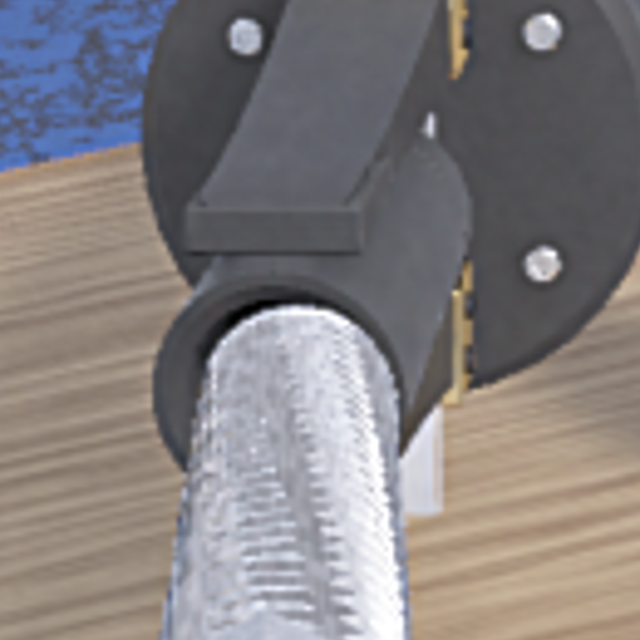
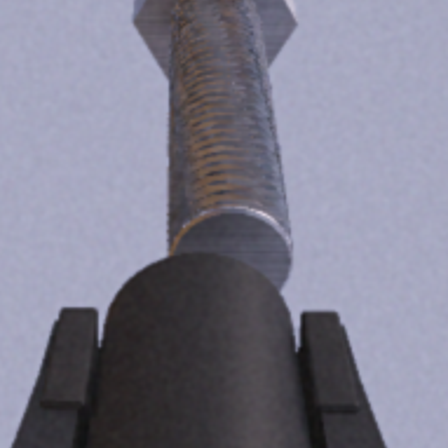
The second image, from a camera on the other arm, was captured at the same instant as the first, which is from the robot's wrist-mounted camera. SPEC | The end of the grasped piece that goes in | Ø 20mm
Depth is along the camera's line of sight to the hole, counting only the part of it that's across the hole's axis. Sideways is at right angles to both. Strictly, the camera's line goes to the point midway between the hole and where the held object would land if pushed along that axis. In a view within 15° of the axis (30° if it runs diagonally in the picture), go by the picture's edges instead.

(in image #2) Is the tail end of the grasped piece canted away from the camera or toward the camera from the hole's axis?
toward

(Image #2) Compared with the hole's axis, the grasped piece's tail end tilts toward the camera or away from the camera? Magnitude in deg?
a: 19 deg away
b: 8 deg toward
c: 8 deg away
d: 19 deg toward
b

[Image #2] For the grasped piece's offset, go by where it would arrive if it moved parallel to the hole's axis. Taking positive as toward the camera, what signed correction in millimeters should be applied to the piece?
-4.3 mm

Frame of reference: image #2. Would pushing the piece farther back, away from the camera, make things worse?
No

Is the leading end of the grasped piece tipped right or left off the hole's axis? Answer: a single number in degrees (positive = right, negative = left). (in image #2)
1

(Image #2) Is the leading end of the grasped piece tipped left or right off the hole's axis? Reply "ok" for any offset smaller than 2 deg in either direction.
ok

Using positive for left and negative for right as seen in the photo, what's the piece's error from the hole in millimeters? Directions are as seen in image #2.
-5.2 mm
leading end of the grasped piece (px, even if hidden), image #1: [297, 398]
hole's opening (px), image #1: [277, 397]
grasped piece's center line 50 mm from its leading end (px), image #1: [288, 590]
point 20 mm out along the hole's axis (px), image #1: [246, 459]
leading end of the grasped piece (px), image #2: [231, 264]
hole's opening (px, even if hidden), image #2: [198, 339]
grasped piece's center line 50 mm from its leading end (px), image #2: [221, 118]
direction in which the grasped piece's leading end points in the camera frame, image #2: [0.01, 0.56, -0.83]
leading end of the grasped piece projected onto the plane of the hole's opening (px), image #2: [233, 311]
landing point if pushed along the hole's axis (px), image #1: [318, 353]

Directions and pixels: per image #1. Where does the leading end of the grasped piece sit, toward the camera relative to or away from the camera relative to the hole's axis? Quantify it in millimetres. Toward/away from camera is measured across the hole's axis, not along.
toward, 6.5 mm

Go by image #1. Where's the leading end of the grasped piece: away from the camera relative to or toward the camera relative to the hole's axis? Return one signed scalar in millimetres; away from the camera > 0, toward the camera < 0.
-6.5
